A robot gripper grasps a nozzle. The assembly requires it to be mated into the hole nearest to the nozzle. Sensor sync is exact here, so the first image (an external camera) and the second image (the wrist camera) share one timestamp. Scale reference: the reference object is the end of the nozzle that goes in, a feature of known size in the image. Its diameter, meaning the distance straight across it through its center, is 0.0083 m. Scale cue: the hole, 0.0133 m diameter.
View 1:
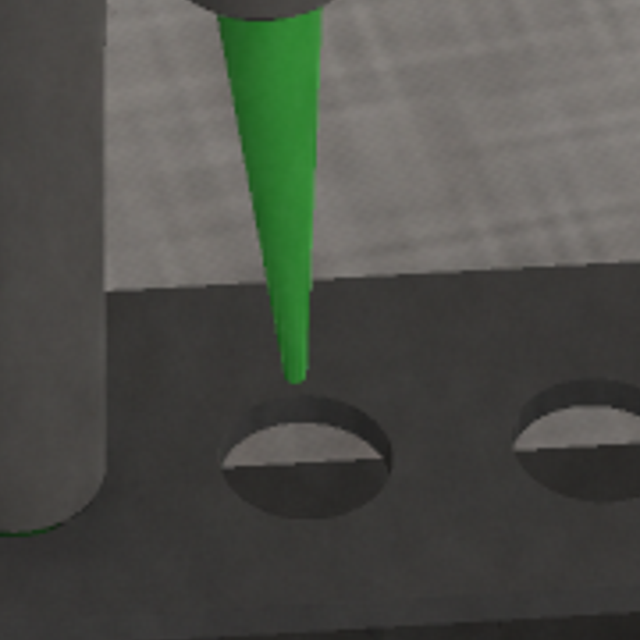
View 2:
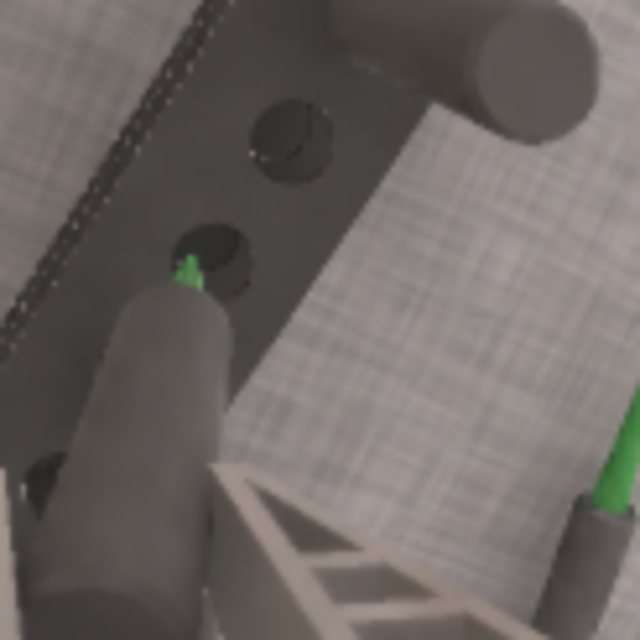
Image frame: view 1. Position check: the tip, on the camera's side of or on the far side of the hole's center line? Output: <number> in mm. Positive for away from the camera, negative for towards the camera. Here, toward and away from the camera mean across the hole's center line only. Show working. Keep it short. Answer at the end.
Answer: View 1: tip at (295, 376), hole at (305, 457)
View 2: tip at (191, 260), hole at (213, 264)
Let g be the gap along the axis, d the offset away from view 1's camera, and s the offset to the right in view 1
s ≈ -1.0 mm
In view 1 it looks 6.1 mm out along the axis: 0.7 g + 0.71 d = 6.1
In view 2 it looks -1.7 mm out along the axis: 0.26 g - 0.83 d - 0.48 s = -1.7
Solving: g = 4.6 mm, d = 4.1 mm
Answer: 4.1
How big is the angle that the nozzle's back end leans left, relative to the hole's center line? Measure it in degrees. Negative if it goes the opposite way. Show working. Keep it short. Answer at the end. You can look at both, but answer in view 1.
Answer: Tip at (295, 376)
30 mm back along its center line: (272, 54)
If it were straight, that would be at (306, 80)
The difference has a component of 35.0 px left
At about 13.84 px/mm, that's 35.0 / 13.84 = 2.5 mm
Its back end leans asin(2.5 / 30) = 5° that way, so its tip points right
Answer: 5
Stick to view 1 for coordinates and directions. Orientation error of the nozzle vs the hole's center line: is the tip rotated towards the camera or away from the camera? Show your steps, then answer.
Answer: If it were straight, the nozzle would be seen about 45° from end-on
It's seen about 51° from end-on
Its back end leans 51 - 45 = 6° away from the camera, so its tip points towards the camera
Answer: towards
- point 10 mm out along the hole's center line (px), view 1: (309, 363)
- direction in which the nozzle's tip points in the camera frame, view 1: [0.07, 0.74, 0.67]
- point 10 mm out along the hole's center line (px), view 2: (219, 281)
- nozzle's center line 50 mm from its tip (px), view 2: (166, 368)
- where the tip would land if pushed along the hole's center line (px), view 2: (189, 253)
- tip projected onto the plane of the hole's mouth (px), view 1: (293, 418)
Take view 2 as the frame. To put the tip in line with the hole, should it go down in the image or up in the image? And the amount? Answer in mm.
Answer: down, 1.7 mm
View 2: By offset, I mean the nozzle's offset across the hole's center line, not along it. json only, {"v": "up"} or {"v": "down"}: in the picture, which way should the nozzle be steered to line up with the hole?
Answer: {"v": "down"}
